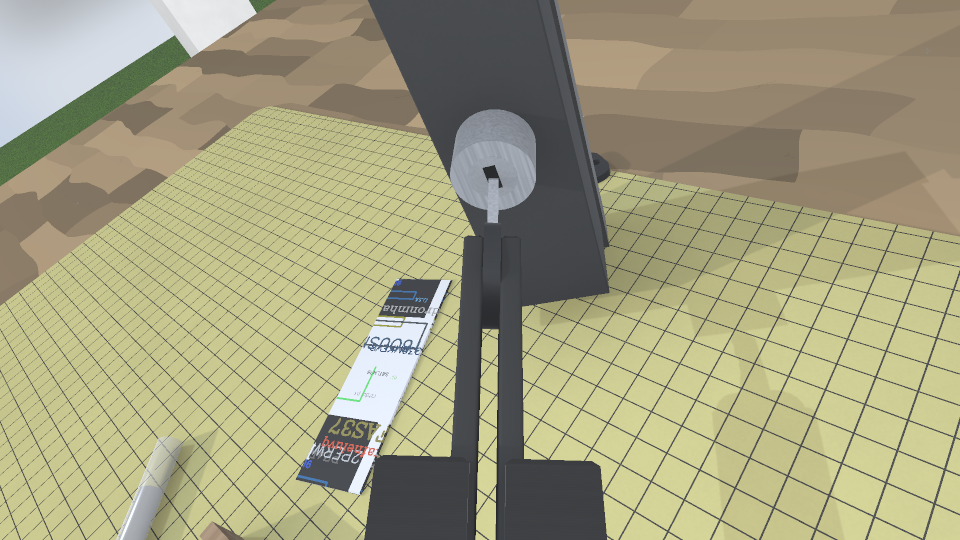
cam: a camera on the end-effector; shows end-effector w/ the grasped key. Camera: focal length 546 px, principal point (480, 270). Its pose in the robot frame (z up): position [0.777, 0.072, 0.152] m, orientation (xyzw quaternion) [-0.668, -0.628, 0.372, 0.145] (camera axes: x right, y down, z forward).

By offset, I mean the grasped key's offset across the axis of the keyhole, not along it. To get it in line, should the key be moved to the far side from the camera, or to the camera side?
To the camera side, 1 mm.

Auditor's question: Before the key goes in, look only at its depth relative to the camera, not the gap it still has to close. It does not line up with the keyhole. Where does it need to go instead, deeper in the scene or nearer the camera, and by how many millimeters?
Nearer the camera, 1 mm
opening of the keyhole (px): (492, 177)
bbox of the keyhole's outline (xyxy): [482, 164, 503, 189]

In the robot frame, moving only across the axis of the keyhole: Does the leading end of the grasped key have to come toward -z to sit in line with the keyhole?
no

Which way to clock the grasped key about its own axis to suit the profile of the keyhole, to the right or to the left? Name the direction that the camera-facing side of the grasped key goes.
left

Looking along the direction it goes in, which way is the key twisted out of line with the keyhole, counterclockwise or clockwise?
It's twisted 18° clockwise out of line.

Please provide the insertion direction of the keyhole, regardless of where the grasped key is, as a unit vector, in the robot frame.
[-1.00, 0.00, 0.00]

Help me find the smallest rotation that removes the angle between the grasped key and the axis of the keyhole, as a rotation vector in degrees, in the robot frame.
[0, -4, -1]
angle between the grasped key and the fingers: 5°
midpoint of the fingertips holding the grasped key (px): (491, 258)

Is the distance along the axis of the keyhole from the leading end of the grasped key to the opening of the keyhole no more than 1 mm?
yes
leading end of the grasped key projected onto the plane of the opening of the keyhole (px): (493, 180)

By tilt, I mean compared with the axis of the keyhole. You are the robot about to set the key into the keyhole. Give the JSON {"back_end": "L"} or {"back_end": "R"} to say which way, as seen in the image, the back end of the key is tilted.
{"back_end": "R"}

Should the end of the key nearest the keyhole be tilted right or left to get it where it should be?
right

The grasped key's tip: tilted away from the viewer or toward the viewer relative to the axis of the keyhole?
toward
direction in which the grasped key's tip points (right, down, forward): [0.03, -0.77, 0.64]
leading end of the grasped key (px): (493, 180)
